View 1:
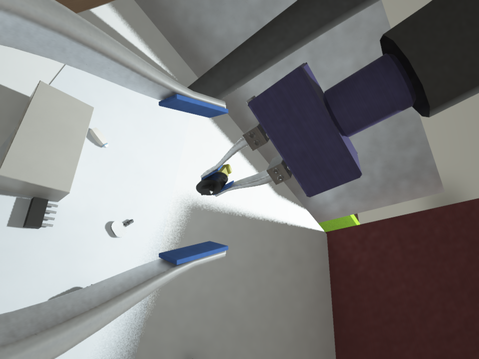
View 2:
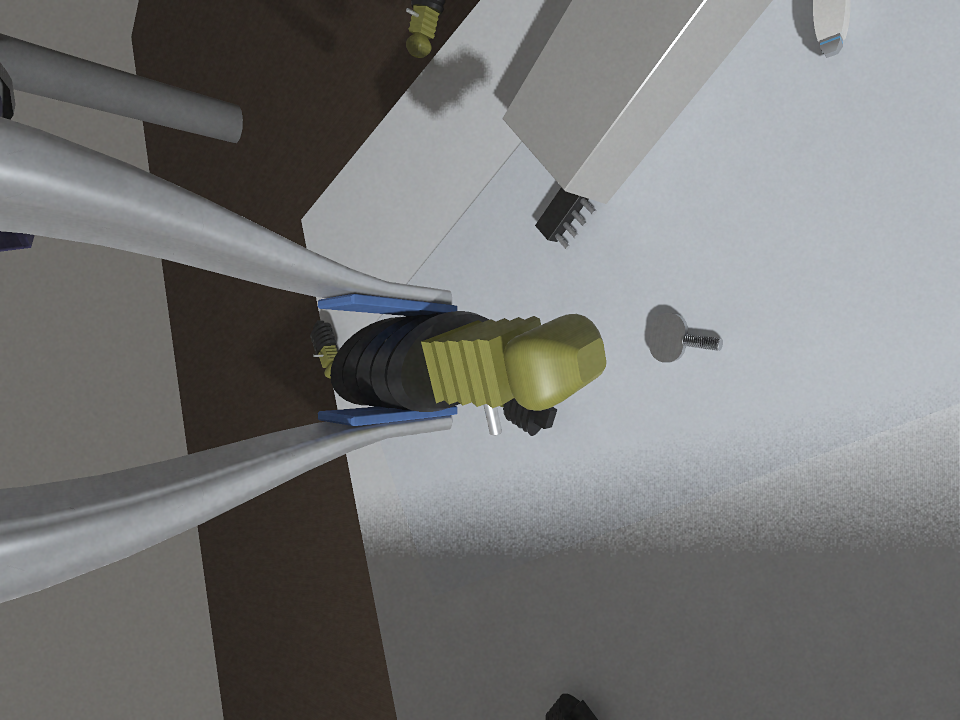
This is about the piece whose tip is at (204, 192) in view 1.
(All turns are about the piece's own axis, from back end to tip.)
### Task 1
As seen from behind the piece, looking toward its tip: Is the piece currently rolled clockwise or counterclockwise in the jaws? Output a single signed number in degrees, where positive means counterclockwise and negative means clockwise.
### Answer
17.7
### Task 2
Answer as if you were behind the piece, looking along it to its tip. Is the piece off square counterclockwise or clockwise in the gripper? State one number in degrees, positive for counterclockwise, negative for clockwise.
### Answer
17.7
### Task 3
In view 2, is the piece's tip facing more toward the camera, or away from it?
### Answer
Away
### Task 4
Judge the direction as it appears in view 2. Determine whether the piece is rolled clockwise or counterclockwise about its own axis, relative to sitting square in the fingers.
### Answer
Counterclockwise
